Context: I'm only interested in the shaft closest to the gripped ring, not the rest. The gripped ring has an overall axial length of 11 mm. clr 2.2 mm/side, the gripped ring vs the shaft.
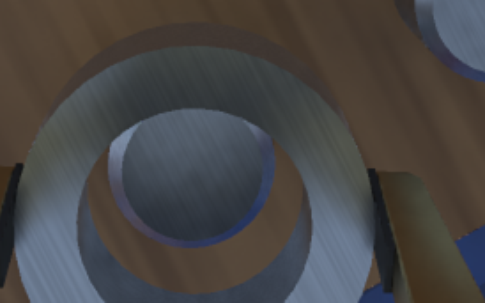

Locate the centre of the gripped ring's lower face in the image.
x=195, y=186
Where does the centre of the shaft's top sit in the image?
x=192, y=170
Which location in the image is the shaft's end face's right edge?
x=262, y=162
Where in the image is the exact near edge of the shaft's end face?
x=185, y=100
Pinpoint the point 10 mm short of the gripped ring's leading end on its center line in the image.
x=194, y=222
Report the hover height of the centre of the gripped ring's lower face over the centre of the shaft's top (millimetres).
9.6 mm
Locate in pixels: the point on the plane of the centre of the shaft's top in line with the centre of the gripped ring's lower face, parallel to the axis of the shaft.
x=192, y=157
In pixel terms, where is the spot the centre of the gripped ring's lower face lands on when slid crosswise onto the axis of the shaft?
x=195, y=201
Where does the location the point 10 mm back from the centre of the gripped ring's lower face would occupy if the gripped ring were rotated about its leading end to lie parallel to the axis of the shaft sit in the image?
x=198, y=222
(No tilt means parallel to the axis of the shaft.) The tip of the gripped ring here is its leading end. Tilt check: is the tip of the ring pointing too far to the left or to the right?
right
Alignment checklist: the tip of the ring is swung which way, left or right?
right
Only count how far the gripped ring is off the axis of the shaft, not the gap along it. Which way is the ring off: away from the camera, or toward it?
toward
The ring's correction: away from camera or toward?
Away from the camera.
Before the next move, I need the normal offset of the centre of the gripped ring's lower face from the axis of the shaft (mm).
1.9 mm
